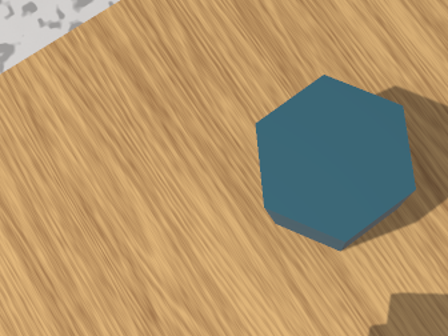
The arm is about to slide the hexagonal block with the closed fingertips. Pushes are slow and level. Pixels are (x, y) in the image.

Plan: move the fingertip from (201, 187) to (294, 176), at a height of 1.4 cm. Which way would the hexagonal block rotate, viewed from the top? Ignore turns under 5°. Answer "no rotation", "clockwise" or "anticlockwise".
no rotation
